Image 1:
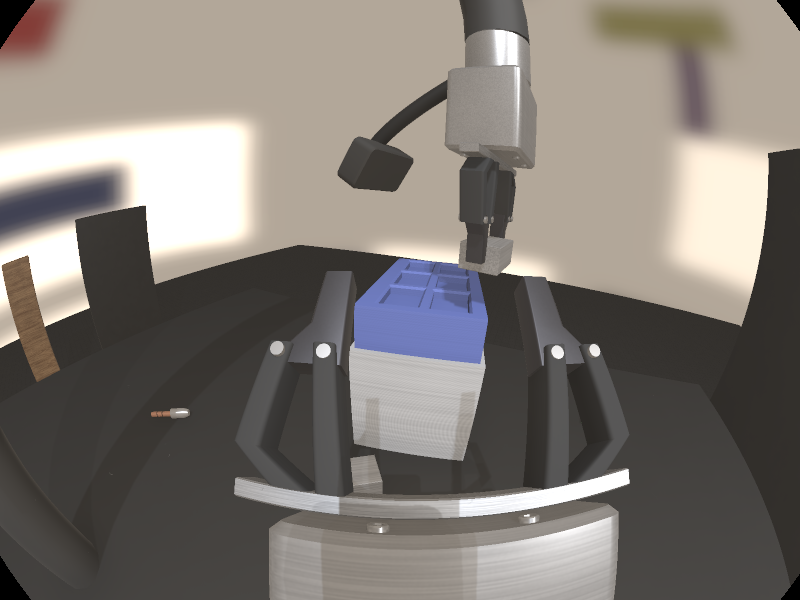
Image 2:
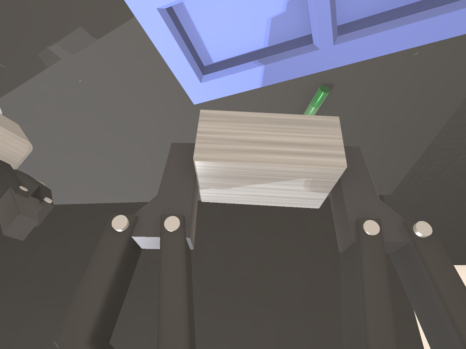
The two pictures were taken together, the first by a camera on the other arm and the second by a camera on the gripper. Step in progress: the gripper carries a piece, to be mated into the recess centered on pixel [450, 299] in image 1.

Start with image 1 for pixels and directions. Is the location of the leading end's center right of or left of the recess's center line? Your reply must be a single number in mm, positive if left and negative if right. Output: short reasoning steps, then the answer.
Leading end at (486, 265), recess at (450, 299)
Gap along the axis ≈ 32.0 mm
Pushed straight in, it lands at (481, 303)
Its miss has a component of 30.7 px right
Scale that way ≈ 1.19 px/mm
Offset = 30.7 / 1.19 = 25.8 mm
Final answer: -25.8

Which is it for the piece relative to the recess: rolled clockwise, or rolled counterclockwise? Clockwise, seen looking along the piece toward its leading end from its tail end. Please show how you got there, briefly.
Across its leading end, its midline runs from (468, 262) to (503, 269)
Matched to the recess, that would run from (467, 263) to (504, 267)
So it's rolled about 21° clockwise
Final answer: Clockwise

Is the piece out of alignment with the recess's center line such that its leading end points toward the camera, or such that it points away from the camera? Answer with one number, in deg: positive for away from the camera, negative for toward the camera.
2
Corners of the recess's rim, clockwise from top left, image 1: (434, 289), (468, 293), (470, 312), (429, 307)
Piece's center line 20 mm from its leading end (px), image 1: (488, 241)
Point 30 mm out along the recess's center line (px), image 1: (454, 264)
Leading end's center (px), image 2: (264, 139)
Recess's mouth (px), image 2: (242, 30)
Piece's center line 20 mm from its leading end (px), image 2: (264, 185)
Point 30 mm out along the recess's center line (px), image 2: (242, 87)
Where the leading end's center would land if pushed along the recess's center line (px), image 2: (262, 81)

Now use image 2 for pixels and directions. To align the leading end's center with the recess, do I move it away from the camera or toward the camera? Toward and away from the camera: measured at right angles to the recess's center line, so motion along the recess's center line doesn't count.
Toward

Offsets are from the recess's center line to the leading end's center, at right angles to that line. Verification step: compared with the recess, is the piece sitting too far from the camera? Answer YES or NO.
YES
